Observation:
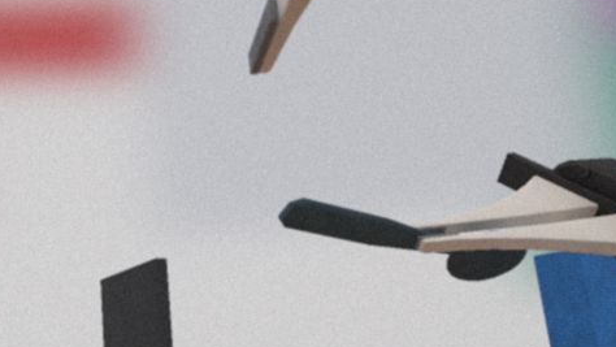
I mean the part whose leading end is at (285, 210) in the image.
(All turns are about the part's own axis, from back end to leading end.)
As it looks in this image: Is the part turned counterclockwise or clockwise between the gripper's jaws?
Clockwise
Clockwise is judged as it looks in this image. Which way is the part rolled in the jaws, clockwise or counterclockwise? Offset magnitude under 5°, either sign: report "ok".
Clockwise
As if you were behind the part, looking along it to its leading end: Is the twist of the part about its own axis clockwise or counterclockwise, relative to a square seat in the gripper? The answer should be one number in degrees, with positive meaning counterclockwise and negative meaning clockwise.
17
